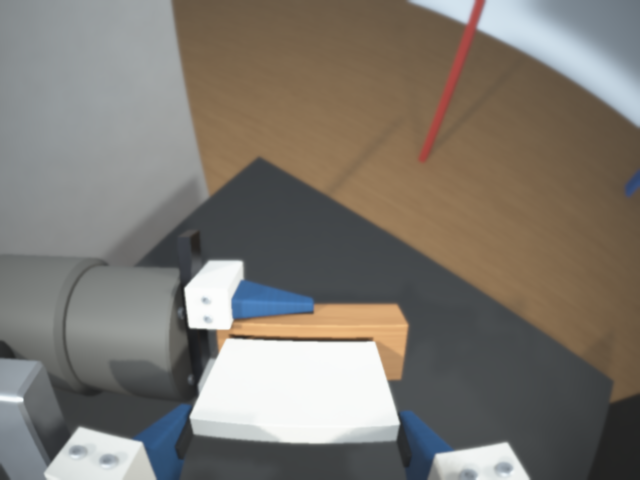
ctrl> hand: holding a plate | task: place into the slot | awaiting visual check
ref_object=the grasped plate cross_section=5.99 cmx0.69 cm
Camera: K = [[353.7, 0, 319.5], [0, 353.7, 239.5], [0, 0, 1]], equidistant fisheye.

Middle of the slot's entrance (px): (300, 344)
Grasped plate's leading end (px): (300, 349)
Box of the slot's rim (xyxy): [228, 333, 373, 352]
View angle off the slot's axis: 30°
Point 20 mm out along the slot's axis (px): (298, 370)
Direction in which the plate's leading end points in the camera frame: [-0.01, -0.22, 0.98]
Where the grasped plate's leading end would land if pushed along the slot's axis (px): (300, 344)
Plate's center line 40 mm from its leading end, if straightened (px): (294, 412)
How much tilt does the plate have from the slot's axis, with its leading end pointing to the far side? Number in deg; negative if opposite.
0
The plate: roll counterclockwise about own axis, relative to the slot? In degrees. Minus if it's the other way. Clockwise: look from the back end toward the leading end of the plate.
0
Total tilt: 0°
